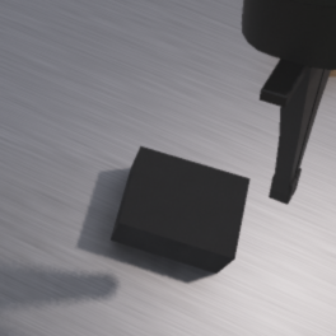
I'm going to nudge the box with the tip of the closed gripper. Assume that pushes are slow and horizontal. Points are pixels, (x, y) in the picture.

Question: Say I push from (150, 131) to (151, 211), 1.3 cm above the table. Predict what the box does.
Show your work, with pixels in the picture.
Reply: In the picture, it goes mostly down.
The center of mass is at (178, 210).
The push's line passes left of the center of mass.
Pushing down, left of the center of mass, turns it counterclockwise.
Answer: It slides, and turns counterclockwise by about 35° (seen from above).
